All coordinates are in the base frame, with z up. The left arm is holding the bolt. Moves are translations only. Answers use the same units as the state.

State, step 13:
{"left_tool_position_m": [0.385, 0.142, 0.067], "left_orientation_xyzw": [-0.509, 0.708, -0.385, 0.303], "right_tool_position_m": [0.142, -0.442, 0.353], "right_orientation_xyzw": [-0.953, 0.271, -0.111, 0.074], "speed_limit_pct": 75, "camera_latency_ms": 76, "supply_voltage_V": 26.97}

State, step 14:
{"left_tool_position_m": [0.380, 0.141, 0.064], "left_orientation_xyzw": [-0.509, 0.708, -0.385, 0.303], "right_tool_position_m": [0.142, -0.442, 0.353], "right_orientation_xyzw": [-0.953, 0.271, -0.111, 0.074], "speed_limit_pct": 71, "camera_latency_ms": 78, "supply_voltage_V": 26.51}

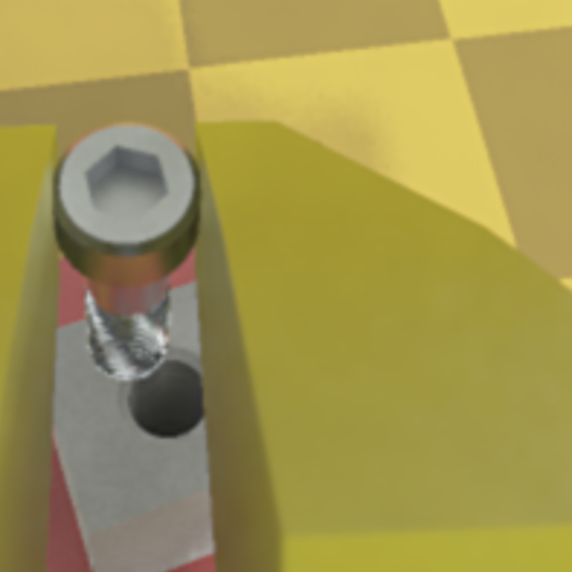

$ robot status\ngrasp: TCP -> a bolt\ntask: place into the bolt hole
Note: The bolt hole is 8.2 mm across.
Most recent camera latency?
78 ms
